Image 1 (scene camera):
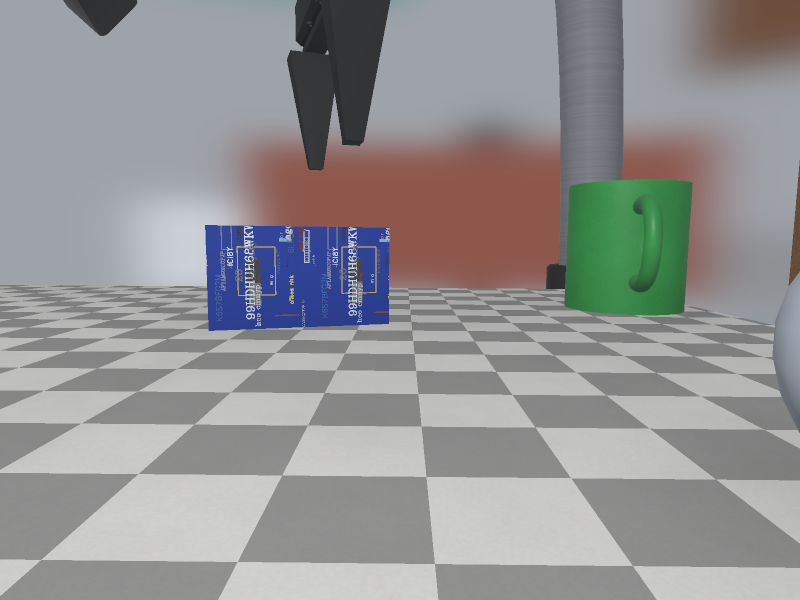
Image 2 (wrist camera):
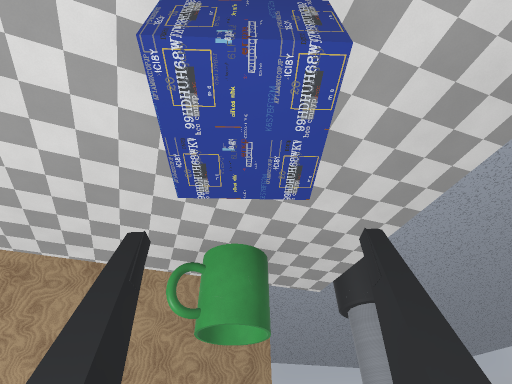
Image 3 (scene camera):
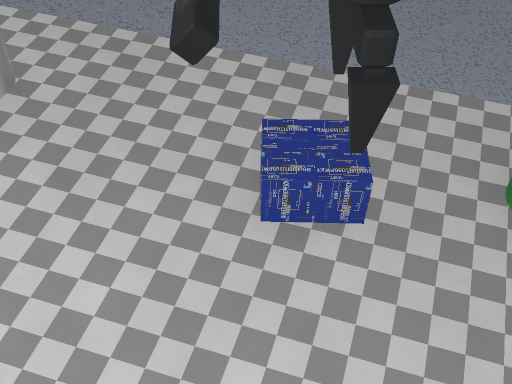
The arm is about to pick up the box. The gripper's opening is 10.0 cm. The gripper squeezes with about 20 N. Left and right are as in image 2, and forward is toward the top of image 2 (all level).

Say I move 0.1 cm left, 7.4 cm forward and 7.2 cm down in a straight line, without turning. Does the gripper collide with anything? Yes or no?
No
